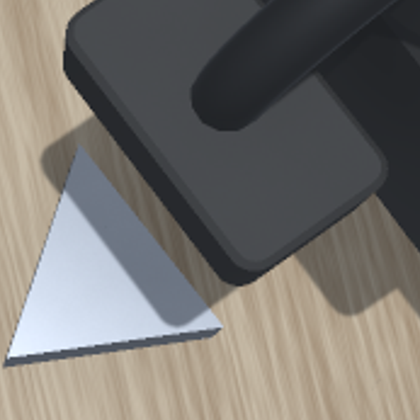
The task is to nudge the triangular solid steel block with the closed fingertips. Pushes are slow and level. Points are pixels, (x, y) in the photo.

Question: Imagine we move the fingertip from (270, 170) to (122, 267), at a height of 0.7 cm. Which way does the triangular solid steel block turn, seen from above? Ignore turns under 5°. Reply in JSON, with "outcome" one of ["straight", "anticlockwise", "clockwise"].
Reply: {"outcome": "straight"}
